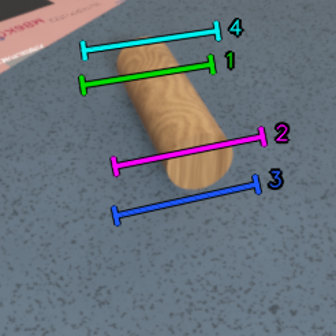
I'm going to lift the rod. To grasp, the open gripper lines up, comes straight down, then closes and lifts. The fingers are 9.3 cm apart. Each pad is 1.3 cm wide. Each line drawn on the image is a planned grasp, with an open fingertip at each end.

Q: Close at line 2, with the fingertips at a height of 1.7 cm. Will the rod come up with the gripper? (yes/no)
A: yes
